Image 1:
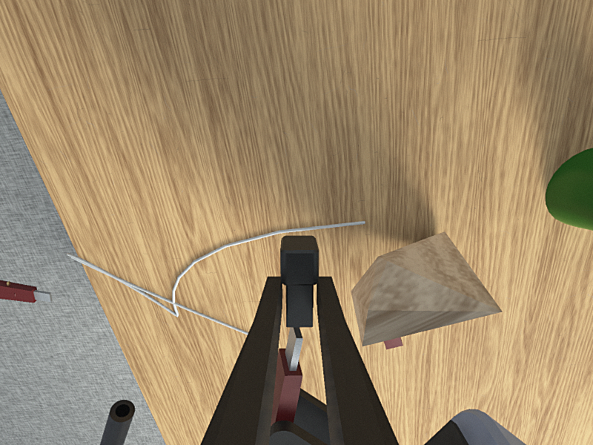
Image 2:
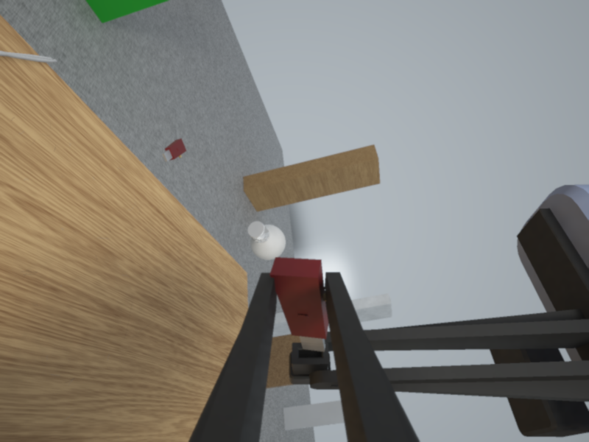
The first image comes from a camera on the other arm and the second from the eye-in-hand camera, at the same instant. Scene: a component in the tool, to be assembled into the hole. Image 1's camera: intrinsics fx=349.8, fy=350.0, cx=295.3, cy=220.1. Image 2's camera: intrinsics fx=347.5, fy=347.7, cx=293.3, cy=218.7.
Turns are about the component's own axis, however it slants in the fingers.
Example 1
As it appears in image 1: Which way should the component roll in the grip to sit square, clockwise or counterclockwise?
Clockwise
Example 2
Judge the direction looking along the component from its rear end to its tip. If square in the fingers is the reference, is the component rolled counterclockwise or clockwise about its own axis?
Clockwise
